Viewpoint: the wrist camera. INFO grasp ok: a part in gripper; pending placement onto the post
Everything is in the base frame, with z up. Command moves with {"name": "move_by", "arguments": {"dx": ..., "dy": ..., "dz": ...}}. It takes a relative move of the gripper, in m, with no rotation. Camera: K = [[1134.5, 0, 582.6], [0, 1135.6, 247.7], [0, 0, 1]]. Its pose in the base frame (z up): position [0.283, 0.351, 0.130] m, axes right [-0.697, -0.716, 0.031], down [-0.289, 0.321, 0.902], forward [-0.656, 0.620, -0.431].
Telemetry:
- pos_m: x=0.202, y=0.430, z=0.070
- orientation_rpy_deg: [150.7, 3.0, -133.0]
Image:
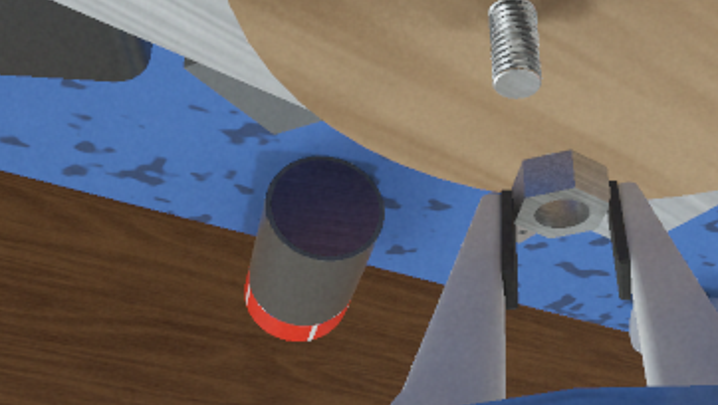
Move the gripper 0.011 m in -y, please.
{"name": "move_by", "arguments": {"dx": 0.000, "dy": -0.011, "dz": 0.000}}
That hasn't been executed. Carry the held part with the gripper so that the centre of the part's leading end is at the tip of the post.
{"name": "move_by", "arguments": {"dx": 0.002, "dy": 0.005, "dz": -0.013}}
